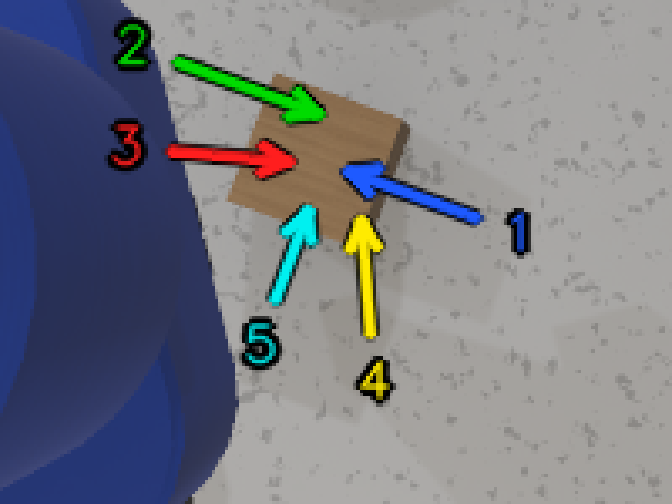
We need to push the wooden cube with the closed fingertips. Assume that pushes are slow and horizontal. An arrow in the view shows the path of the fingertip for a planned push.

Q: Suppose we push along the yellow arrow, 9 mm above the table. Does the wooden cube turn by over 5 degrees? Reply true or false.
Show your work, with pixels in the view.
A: The push goes from (370, 333) to (361, 221).
In the view, it goes mostly up.
The center of mass is at (324, 163).
The push's line passes right of the center of mass.
Pushing up, right of the center of mass, turns it counterclockwise.
Answer: true
